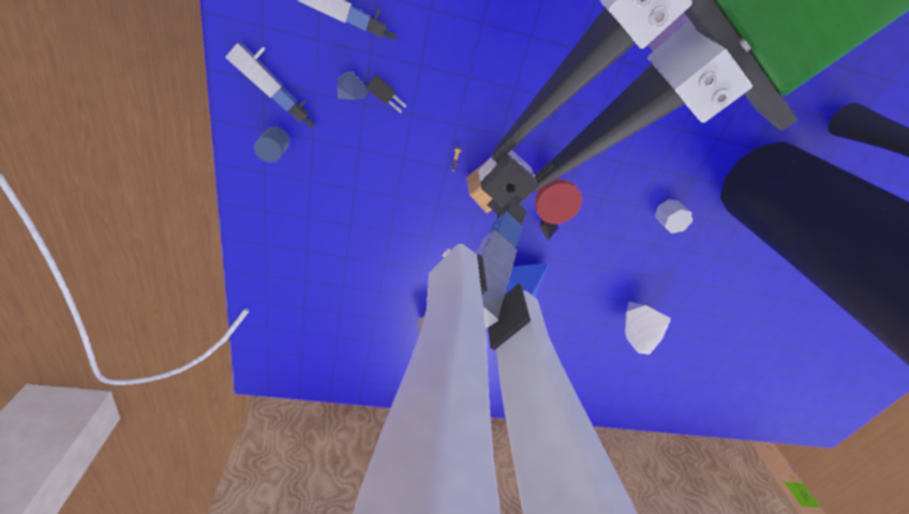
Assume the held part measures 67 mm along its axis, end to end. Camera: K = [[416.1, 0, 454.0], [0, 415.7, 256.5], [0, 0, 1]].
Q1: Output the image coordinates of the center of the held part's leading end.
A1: (517, 200)
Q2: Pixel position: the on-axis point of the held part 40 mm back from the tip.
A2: (495, 257)
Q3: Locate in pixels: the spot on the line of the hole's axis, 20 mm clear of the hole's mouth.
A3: (516, 209)
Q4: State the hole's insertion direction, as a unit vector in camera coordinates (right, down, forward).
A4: [-0.01, -0.55, 0.84]
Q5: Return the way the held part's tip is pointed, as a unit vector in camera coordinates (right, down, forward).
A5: [0.30, -0.59, 0.75]
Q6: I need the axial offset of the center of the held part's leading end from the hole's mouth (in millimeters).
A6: 9.1 mm
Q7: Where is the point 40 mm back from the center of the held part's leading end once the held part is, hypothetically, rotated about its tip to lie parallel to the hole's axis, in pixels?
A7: (533, 252)
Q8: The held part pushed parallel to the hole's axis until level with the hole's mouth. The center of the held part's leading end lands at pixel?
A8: (514, 190)
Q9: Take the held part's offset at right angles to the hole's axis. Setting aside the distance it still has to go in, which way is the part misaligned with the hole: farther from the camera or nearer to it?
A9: Farther
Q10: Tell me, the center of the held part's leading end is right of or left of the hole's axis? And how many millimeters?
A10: Right, 1.3 mm
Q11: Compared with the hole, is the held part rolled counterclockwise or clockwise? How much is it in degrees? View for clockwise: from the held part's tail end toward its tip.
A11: Hard to tell from this view: somewhere between 3 deg clockwise and 25 deg counterclockwise. I'd look again from closer, or from another side.
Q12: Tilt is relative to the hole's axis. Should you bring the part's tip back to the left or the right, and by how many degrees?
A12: The left, 19°
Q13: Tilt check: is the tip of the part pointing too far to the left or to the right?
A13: right
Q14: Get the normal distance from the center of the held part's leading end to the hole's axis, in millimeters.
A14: 2.2 mm
